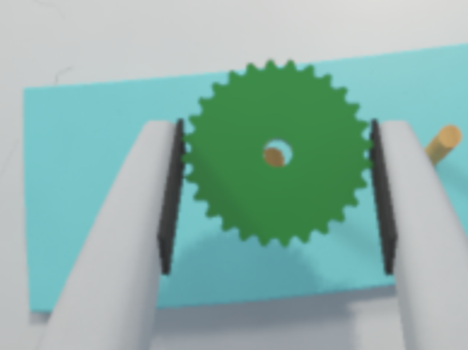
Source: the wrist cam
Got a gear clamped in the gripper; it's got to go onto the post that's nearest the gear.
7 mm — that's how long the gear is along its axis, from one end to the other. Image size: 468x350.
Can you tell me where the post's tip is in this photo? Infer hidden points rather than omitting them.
(272, 158)
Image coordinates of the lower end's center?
(277, 154)
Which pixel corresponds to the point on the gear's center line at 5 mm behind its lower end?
(277, 153)
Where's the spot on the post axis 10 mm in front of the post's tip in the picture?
(271, 150)
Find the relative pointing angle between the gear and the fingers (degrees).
43 degrees
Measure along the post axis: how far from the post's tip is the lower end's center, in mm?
Can't tell exactly when looking along the axis: probably 0 to 17 mm. A side view would settle it.
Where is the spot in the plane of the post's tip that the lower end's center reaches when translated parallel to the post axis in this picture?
(278, 165)
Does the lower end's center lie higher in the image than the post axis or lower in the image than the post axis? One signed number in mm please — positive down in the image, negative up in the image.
1.5
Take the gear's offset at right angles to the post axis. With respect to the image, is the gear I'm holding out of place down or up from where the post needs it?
down
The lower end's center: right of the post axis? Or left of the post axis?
right
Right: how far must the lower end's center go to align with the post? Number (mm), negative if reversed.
-1.4
